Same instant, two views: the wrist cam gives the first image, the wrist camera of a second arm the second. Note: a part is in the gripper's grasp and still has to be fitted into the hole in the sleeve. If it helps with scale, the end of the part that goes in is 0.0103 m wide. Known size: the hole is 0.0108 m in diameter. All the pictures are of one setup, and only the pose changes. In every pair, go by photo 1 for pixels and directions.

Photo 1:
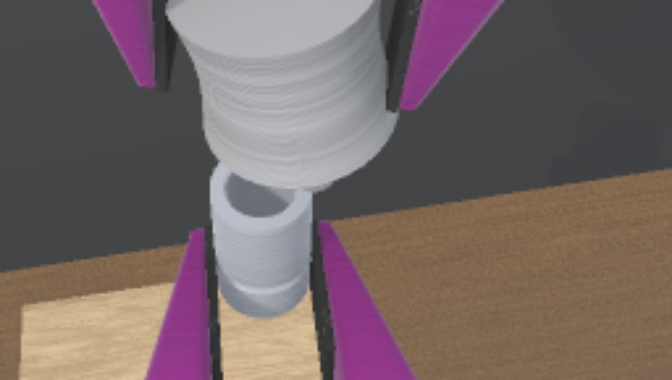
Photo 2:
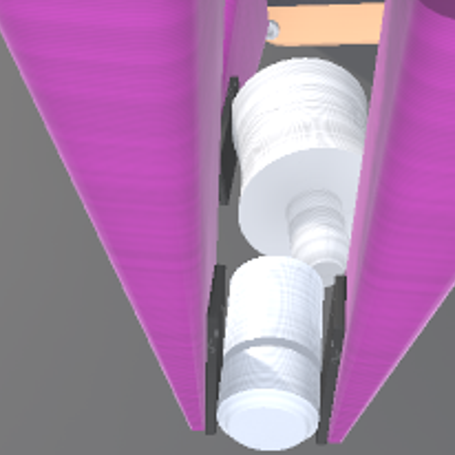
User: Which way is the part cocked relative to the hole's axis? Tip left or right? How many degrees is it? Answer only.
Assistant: Right, 8 deg
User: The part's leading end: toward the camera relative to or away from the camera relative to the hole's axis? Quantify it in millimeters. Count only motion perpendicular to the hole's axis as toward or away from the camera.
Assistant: 0 mm
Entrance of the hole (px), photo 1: [261, 186]
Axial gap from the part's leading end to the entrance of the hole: 3 mm

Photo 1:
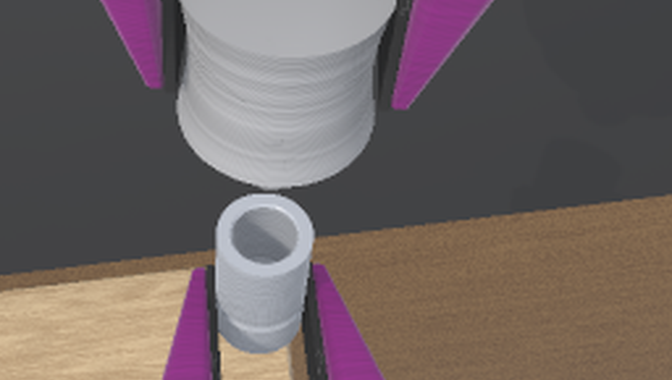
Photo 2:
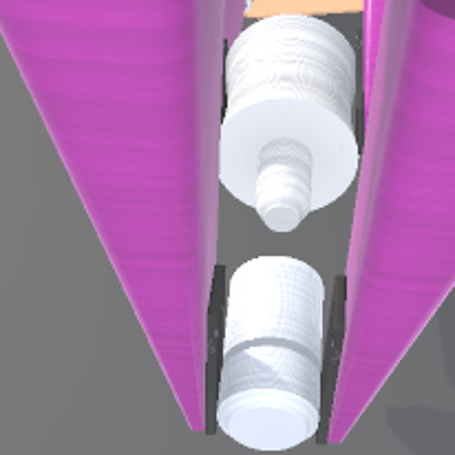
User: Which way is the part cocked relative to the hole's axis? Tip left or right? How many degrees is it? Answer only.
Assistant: 0 deg
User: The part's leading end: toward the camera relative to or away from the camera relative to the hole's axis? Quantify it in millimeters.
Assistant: 0 mm
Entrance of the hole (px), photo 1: [265, 233]
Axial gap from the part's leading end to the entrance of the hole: 17 mm

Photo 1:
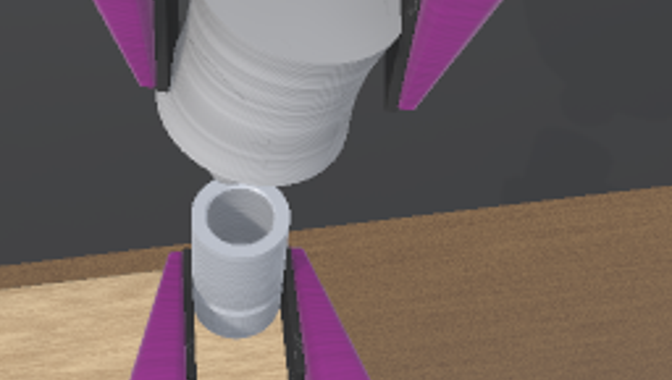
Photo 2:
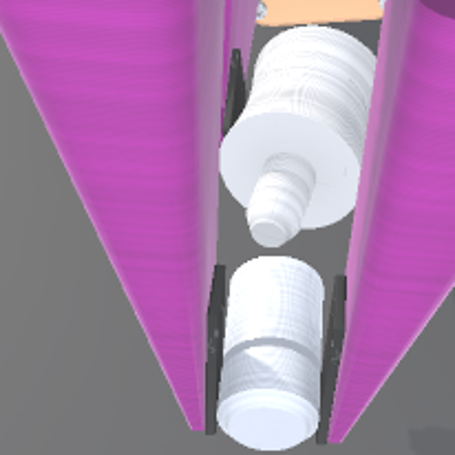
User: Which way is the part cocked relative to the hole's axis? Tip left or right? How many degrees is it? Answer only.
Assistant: Left, 11 deg
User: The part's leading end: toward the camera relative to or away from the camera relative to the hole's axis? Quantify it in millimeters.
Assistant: 0 mm
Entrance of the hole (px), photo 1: [240, 214]
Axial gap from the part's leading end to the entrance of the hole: 13 mm
